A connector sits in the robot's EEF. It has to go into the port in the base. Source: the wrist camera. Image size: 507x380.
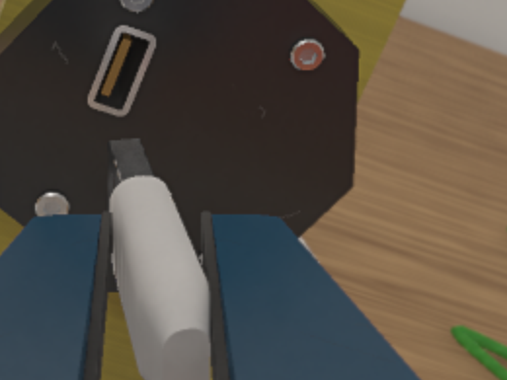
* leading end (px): (124, 178)
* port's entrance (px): (121, 71)
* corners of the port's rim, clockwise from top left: (121, 30), (150, 40), (122, 111), (92, 101)
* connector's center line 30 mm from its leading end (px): (169, 315)
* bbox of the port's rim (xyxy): [92, 30, 150, 111]
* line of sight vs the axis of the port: 22.1 deg
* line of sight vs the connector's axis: 29.5 deg
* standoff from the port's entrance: 17 mm
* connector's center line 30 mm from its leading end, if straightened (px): (135, 321)
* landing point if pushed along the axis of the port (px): (119, 125)

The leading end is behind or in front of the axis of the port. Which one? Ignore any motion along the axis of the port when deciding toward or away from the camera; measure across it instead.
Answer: behind

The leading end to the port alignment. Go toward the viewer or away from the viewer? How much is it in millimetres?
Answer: toward, 9 mm

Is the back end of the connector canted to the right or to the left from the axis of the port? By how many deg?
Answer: right, 6.8 deg

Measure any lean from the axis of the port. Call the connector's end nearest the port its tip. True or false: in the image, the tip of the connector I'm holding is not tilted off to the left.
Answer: False

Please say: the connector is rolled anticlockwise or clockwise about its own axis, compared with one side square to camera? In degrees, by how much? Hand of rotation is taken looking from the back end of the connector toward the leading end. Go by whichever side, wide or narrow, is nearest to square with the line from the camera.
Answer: clockwise, 15.8 deg

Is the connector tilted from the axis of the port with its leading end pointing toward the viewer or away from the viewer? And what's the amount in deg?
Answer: 0.0 deg

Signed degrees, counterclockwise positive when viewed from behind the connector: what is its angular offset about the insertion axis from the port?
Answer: +21.5

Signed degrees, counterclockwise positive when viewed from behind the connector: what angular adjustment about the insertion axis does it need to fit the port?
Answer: -21.5
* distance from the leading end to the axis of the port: 9 mm
